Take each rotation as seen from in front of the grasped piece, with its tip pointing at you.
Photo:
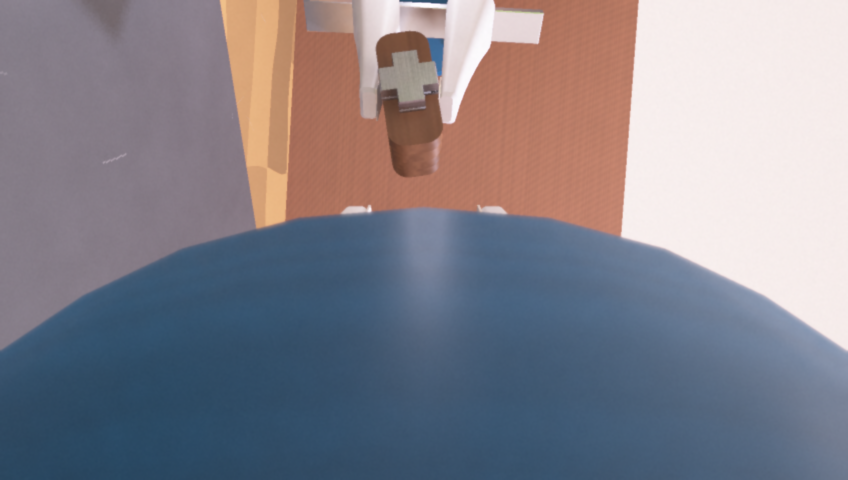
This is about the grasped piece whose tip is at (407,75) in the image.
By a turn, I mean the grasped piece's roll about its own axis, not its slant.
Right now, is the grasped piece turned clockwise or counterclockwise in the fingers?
counterclockwise

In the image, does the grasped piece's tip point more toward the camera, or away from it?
toward

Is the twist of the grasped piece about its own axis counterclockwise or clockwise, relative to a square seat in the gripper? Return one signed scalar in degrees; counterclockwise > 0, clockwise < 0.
+12
